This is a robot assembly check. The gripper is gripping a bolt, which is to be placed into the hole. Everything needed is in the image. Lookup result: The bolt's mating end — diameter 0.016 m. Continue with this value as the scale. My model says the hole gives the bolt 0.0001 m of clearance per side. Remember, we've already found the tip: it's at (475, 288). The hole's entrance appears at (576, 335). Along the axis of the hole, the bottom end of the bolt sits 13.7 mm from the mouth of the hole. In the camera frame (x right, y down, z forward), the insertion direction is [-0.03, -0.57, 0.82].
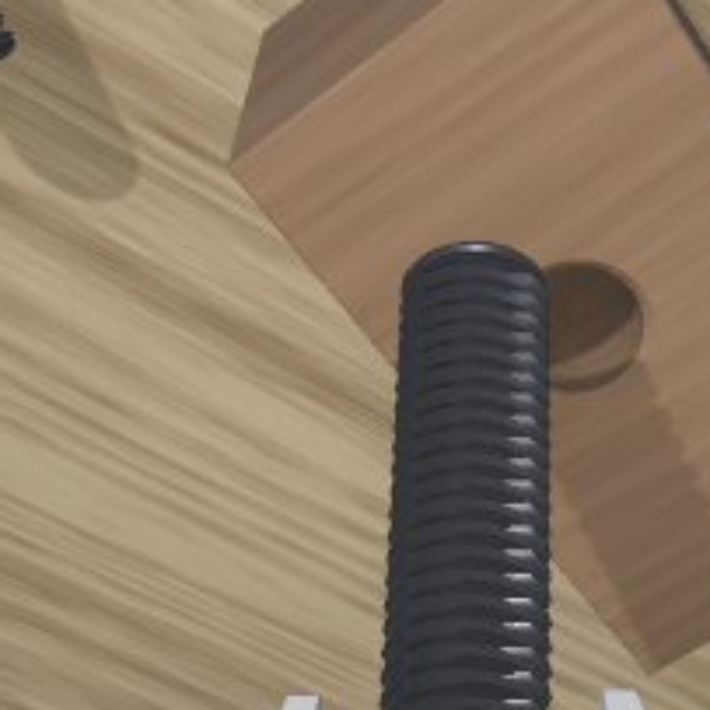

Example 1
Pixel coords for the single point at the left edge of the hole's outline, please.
(508, 346)
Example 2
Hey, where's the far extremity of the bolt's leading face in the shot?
(487, 332)
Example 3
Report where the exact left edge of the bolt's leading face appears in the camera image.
(407, 293)
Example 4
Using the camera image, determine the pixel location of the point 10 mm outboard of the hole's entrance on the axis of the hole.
(584, 372)
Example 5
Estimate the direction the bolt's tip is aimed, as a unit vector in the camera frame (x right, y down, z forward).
[0.02, -0.87, 0.49]
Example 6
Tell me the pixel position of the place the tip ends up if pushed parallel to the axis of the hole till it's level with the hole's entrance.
(471, 239)
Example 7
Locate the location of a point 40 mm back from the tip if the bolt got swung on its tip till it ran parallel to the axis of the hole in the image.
(491, 475)
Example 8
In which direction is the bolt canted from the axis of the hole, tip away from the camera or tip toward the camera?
Toward
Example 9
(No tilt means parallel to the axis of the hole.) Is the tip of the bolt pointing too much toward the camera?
Yes
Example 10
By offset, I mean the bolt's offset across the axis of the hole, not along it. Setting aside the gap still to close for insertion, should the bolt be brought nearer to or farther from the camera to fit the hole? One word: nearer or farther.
farther
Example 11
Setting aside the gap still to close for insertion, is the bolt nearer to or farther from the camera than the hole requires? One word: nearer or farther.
nearer
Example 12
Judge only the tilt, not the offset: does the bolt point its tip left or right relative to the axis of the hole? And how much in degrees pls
Right, 7°
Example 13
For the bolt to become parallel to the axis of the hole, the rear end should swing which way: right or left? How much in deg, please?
Right, 7°
